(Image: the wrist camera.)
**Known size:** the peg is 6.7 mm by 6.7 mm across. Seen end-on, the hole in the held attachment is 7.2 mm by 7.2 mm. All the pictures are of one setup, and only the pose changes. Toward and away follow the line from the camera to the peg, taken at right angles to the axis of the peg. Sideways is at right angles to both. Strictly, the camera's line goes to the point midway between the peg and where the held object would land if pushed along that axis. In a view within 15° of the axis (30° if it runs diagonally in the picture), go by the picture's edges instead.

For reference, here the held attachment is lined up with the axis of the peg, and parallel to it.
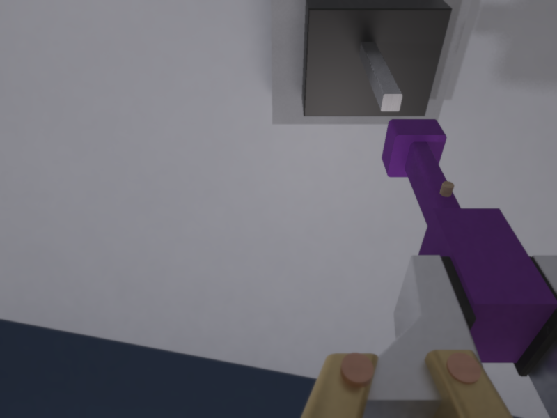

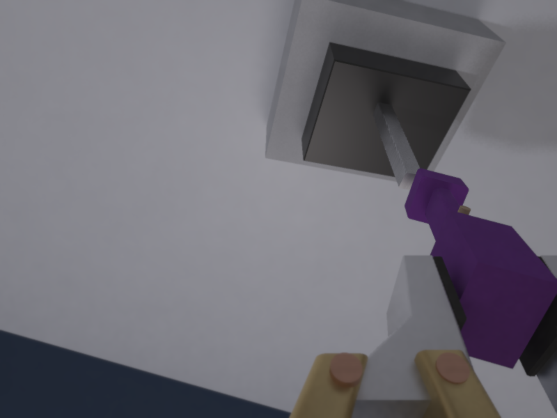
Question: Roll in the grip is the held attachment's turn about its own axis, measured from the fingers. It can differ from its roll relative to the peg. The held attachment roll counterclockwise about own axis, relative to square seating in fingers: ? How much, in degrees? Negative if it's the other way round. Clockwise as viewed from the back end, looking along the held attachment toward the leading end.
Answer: -12
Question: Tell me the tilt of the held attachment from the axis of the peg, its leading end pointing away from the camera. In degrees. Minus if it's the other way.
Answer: 22
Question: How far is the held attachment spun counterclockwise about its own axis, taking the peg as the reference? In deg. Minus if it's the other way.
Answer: 2
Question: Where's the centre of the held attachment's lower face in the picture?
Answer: (432, 193)
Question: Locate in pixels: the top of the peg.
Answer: (411, 182)
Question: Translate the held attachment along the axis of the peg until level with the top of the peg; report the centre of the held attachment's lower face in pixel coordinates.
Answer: (426, 180)
